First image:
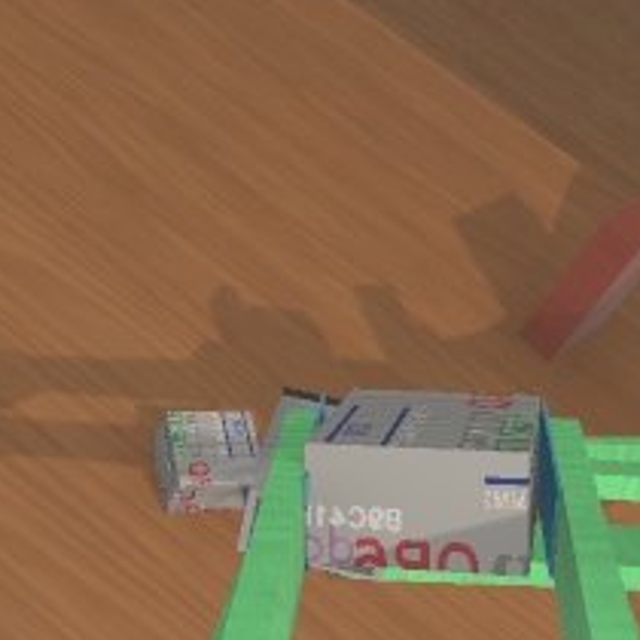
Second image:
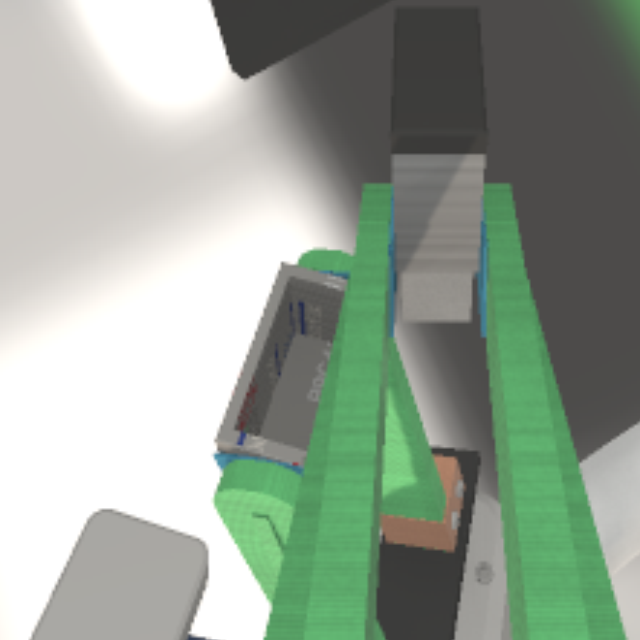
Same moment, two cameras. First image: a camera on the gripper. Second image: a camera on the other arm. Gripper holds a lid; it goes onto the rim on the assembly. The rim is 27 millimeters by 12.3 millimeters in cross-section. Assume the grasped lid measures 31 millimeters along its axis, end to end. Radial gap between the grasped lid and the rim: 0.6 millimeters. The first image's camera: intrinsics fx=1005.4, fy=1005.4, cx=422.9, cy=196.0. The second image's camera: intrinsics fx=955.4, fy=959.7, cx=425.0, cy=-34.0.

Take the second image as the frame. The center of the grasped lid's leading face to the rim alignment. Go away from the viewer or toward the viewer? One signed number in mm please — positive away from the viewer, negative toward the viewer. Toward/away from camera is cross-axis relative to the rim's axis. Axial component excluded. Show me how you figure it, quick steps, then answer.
The second image: leading end at (298, 358), rim at (435, 256)
The first image: leading end at (445, 442), rim at (315, 536)
Let g be the gap along the axis, d the offset away from the second image's camera, and s the offset to the right in the second image
s ≈ -26.2 mm
In the second image it looks 17.5 mm out along the axis: 0.58 g - 0.81 d - 0.1 s = 17.5
In the first image it looks 18.6 mm across the axis (right is positive): -1.0 d - 0.1 s = 18.6
Solving: g = 3.3 mm, d = -16.0 mm
Answer: 16.0
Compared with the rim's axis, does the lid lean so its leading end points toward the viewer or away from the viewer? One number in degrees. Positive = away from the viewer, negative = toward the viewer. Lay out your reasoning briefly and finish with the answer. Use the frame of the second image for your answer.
Leading end at (298, 358)
30 mm back along its center line: (303, 415)
If it were straight, that would be at (311, 442)
The difference has a component of 26.1 px away from the viewer
At about 4.98 px/mm, that's 26.1 / 4.98 = 5.2 mm
Its tail end leans asin(5.2 / 30) = 10° that way, so its leading end points toward the viewer
Answer: -10
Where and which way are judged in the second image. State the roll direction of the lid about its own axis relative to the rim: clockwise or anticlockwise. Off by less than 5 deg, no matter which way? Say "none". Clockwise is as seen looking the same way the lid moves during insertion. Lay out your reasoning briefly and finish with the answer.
Across its leading end, its midline runs from (250, 344) to (347, 372)
Matched to the rim, that would run from (247, 356) to (350, 359)
So it's rolled about 14° anticlockwise
Answer: anticlockwise
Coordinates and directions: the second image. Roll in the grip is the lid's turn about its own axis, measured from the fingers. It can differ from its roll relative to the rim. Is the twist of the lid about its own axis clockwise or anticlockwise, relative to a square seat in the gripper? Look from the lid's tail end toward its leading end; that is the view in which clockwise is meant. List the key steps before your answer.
Across its leading end, its midline runs from (250, 344) to (347, 372)
Square in the fingers, that would run from (249, 346) to (348, 370)
So it's rolled about 2° anticlockwise
Answer: anticlockwise
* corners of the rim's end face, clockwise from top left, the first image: (249, 490), (394, 521), (380, 581), (236, 550)
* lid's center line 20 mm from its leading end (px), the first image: (427, 482)
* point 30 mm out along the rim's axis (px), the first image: (293, 633)
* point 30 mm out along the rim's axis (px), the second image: (434, 344)
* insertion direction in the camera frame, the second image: [0.00, -0.79, -0.61]
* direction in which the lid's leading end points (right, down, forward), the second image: [0.06, -0.68, -0.73]
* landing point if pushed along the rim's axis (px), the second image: (297, 347)
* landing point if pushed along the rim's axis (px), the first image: (444, 434)
